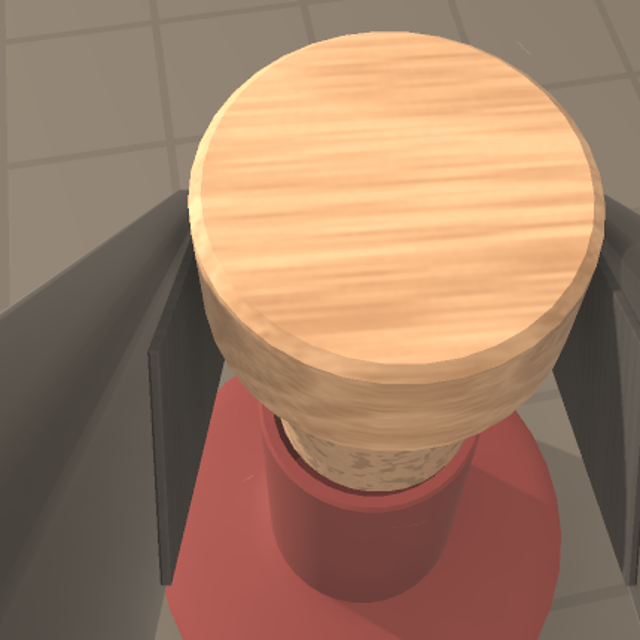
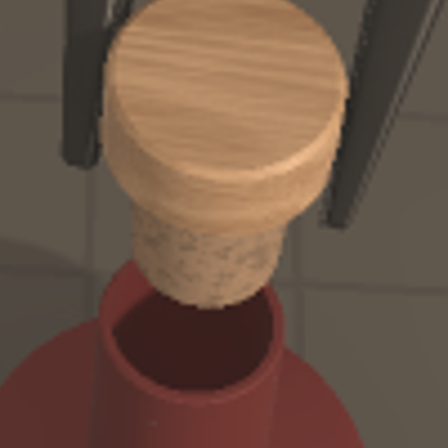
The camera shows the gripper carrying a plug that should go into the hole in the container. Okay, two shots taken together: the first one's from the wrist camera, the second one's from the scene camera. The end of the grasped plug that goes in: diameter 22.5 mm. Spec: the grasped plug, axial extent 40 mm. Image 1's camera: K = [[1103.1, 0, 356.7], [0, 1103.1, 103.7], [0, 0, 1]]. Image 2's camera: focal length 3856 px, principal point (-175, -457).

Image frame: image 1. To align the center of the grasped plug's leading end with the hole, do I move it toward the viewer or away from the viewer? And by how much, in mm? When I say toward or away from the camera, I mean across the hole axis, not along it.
4.8 mm away
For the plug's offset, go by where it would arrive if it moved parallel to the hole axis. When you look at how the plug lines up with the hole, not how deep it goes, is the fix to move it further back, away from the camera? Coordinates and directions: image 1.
Yes
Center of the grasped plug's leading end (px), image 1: (376, 392)
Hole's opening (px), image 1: (371, 396)
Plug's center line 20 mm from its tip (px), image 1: (385, 303)
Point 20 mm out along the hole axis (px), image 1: (378, 318)
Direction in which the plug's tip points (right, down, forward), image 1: [-0.03, 0.61, 0.79]
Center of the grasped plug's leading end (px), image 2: (205, 242)
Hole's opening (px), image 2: (191, 320)
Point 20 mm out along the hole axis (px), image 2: (201, 242)
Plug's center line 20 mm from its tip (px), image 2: (215, 161)
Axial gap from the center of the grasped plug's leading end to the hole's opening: 12.6 mm
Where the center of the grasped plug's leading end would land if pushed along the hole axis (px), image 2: (198, 291)
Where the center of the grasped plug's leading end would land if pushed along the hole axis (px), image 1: (371, 437)
